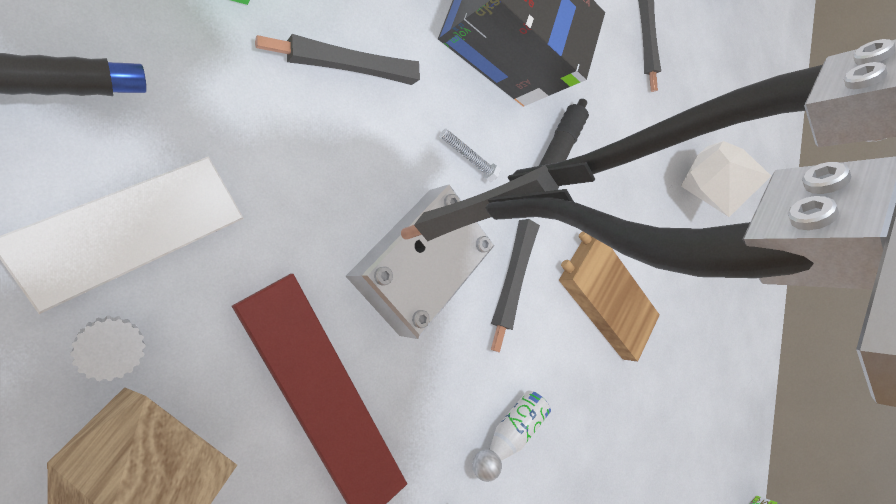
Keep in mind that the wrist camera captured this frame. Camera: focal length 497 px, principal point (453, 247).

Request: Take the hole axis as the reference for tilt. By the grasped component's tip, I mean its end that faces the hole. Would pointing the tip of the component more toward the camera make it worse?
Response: Yes
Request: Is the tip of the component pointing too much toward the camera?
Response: Yes
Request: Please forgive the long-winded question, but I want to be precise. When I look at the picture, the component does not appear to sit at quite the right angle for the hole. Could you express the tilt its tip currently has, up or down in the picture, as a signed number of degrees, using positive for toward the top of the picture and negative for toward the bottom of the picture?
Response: -7°
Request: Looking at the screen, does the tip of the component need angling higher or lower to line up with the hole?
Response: Higher
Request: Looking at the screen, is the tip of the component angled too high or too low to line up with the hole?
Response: Too low
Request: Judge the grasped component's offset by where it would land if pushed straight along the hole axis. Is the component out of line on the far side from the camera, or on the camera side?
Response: On the camera side, 9 mm.
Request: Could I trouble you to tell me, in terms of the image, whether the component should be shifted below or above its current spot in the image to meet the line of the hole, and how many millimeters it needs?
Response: Below, 5 mm
